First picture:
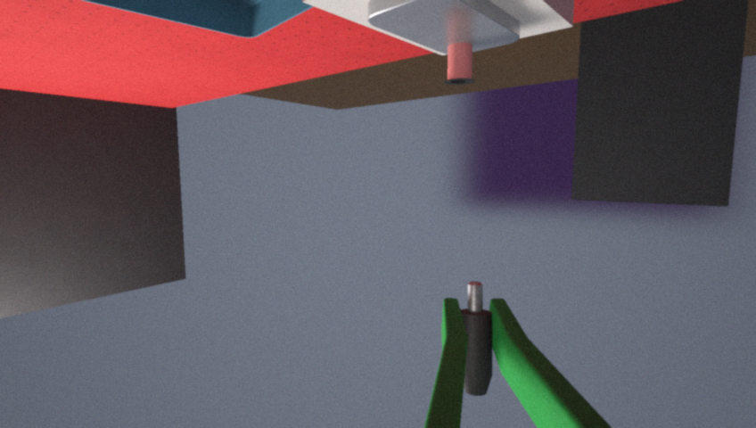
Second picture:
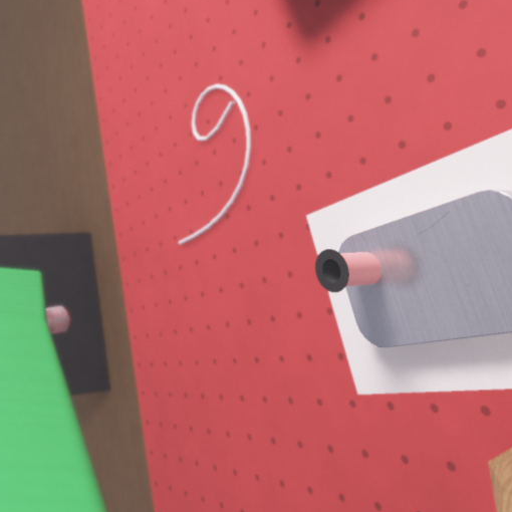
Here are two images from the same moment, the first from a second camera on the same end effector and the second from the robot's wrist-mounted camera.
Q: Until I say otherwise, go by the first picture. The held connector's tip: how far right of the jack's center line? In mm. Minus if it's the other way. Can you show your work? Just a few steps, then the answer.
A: Tip at [475, 282], jack at [459, 81]
Gap along the axis ≈ 72.7 mm
Pushed straight in, it lands at [480, 80]
Its miss has a component of 21.2 px right
Scale that way ≈ 2.91 px/mm
Offset = 21.2 / 2.91 = 7.3 mm
Answer: 7.3

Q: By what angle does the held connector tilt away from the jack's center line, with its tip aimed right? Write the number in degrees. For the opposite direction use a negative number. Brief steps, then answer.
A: Tip at [475, 282]
30 mm back along its center line: [475, 363]
If it were straight, that would be at [473, 358]
The difference has a component of 2.3 px right
At about 2.75 px/mm, that's 2.3 / 2.75 = 0.8 mm
Its tail end leans asin(0.8 / 30) = 2° that way, so its tip points left
Answer: -2

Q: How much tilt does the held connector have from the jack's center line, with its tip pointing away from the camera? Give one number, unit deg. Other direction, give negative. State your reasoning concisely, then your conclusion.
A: If it were straight, the held connector would be seen about 106° from end-on
It's seen about 98° from end-on
Its tail end leans 106 - 98 = 8° closer to the camera, so its tip points farther from the camera
Answer: 8

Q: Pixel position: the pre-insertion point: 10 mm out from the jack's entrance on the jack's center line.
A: [458, 110]

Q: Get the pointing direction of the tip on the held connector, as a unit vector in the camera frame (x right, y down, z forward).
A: [0.00, -1.00, 0.03]

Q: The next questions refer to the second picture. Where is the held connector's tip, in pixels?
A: [65, 318]

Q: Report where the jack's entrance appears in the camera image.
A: [331, 270]

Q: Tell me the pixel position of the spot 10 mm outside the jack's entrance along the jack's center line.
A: [300, 272]

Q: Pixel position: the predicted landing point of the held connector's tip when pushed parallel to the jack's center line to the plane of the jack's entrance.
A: [326, 297]

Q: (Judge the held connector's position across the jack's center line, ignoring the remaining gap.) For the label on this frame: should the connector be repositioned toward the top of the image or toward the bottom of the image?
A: Top

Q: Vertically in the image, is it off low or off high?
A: Low

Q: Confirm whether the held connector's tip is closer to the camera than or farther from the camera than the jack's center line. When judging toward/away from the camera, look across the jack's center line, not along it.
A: farther
